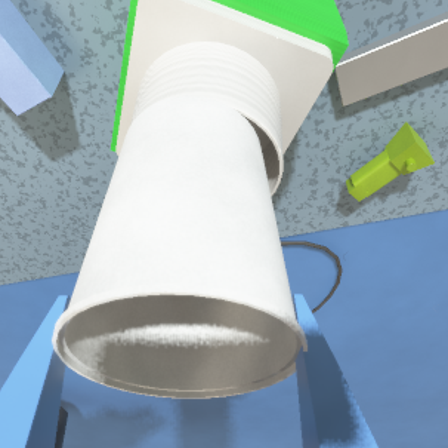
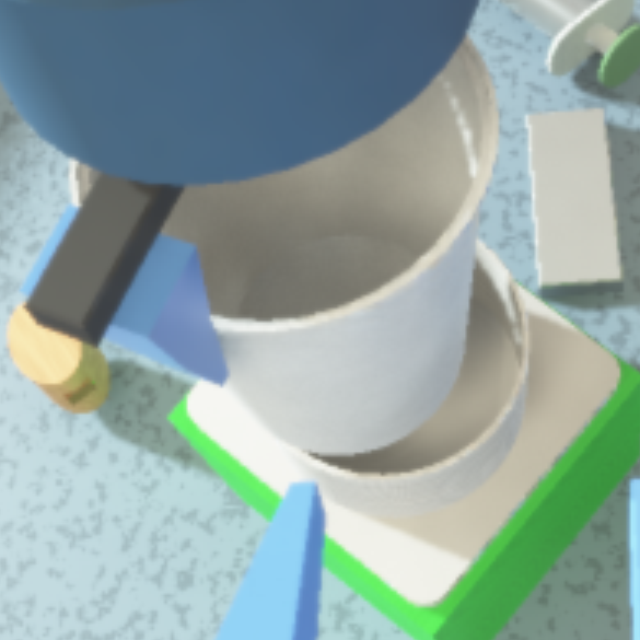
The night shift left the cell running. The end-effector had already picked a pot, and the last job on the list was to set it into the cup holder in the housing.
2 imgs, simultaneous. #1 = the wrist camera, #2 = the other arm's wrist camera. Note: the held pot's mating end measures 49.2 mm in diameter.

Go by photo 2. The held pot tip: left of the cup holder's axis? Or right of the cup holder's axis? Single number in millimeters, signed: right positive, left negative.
-8.0
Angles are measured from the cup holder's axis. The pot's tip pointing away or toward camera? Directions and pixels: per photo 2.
toward
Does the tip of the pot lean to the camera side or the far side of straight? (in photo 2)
It leans to the camera side, by 3°.
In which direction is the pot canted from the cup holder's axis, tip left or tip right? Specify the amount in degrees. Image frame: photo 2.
0°
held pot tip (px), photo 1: [193, 159]
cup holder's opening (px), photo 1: [203, 171]
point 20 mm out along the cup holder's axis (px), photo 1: [199, 212]
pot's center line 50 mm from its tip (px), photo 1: [186, 273]
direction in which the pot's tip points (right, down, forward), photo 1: [0.01, -0.85, 0.53]
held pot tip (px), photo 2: [344, 339]
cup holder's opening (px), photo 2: [384, 339]
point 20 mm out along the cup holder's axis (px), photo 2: [375, 302]
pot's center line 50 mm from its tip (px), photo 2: [306, 220]
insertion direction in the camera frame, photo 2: [-0.07, 0.24, 0.97]
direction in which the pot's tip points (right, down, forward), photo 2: [-0.05, 0.30, 0.95]
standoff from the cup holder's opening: 1.7 mm
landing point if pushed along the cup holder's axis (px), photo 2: [345, 342]
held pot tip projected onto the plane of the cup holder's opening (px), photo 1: [193, 156]
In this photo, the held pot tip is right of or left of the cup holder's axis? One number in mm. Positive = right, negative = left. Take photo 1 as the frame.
-4.3
